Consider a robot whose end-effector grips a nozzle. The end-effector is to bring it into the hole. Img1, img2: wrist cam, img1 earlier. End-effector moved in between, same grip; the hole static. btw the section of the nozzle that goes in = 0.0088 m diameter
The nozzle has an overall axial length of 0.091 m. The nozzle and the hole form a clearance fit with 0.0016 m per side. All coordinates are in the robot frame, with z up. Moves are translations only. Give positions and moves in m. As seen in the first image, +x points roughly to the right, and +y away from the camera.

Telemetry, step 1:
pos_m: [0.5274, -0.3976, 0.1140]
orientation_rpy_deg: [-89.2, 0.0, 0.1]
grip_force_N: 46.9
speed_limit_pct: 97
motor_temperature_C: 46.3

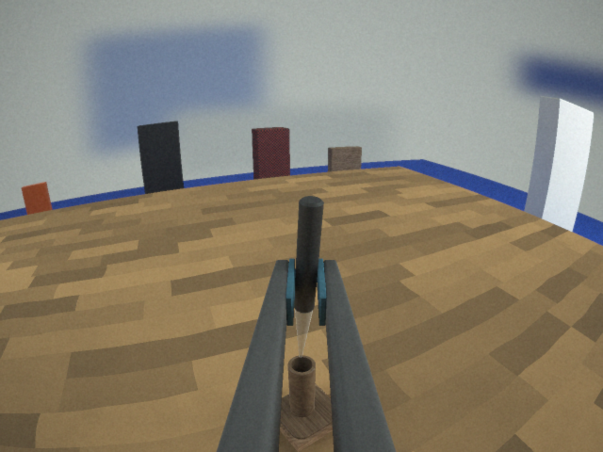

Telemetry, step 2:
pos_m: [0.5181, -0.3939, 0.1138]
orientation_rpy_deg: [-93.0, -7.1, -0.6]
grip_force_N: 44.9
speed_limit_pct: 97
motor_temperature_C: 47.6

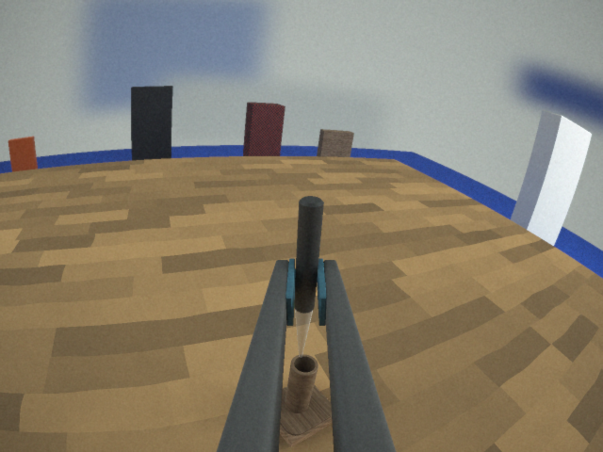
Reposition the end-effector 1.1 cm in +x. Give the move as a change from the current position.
[0.0110, 0.0000, 0.0000]

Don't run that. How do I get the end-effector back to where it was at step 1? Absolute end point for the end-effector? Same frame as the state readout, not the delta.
[0.5274, -0.3976, 0.1140]
